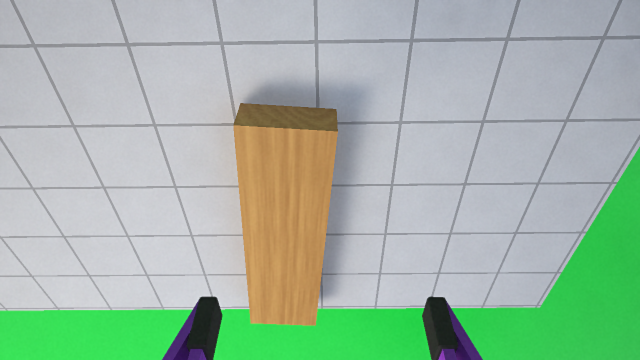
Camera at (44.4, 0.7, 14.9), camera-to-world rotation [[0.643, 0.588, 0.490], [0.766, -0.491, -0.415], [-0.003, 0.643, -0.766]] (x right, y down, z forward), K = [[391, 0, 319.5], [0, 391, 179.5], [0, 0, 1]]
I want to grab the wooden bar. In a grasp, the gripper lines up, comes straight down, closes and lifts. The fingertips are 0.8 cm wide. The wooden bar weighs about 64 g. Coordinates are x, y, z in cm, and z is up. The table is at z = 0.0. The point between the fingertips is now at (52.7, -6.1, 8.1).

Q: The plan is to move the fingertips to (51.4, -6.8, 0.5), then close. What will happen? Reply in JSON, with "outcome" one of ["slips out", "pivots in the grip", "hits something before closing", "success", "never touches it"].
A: {"outcome": "success"}
